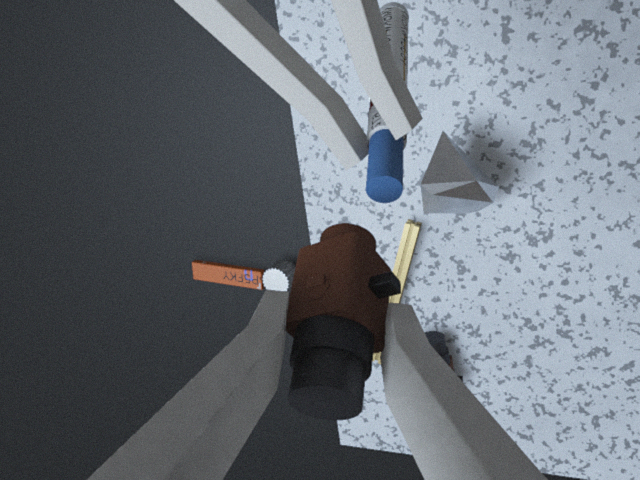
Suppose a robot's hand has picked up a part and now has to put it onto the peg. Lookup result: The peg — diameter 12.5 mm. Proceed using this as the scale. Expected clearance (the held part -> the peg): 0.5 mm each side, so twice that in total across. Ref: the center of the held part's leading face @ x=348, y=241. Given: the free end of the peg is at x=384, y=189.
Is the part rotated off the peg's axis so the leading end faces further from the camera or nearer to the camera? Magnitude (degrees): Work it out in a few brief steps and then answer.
If it were straight, the part would be seen about 48° from end-on
It's seen about 50° from end-on
Its rear end leans 50 - 48 = 2° further from the camera, so its leading end points nearer to the camera
Answer: 2° nearer
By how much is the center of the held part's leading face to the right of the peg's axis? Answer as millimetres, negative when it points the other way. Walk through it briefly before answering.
Leading end at x=348, y=241, peg at x=384, y=189
Gap along the axis ≈ 18.3 mm
Pushed straight on, it lands at x=352, y=203
Its miss has a component of 31.0 px to the left
Scale that way ≈ 2.93 px/mm
Offset = 31.0 / 2.93 = 10.6 mm
Answer: -10.6
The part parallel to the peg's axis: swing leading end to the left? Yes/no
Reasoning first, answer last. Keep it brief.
Leading end at x=348, y=241
50 mm back along its center line: x=328, y=380
If it were straight, that would be at x=334, y=377
The difference has a component of 6.1 px to the left
At about 3.69 px/mm, that's 6.1 / 3.69 = 1.7 mm
Its rear end leans asin(1.7 / 50) = 2° that way, so its leading end points to the right
Answer: Yes
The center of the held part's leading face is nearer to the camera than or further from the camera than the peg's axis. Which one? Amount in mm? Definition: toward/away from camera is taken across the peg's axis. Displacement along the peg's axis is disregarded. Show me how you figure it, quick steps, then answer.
Leading end at x=348, y=241, peg at x=384, y=189
Gap along the axis ≈ 18.3 mm
Pushed straight on, it lands at x=352, y=203
Its miss has a component of 15.4 px further from the camera
Scale that way ≈ 2.14 px/mm
Offset = 15.4 / 2.14 = 7.2 mm
Answer: 7.2 mm further
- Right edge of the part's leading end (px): x=376, y=244
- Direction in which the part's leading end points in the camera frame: [0.14, -0.75, 0.64]
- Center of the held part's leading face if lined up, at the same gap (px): x=382, y=228
